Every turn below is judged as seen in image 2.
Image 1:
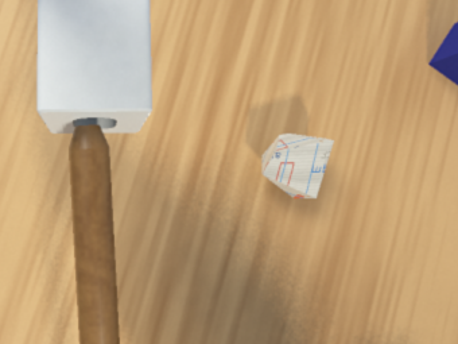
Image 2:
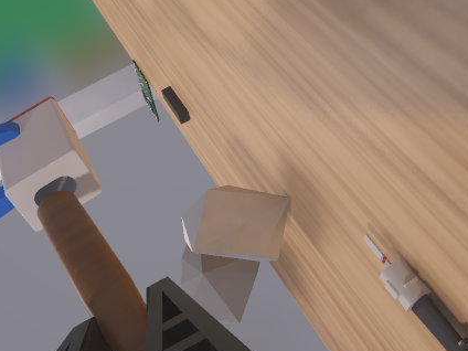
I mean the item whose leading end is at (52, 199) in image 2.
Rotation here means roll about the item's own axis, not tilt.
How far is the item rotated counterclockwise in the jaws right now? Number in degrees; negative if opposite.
-6.1
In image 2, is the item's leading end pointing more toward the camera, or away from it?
away
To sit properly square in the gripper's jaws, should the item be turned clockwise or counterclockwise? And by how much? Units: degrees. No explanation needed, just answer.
counterclockwise, 6.1°
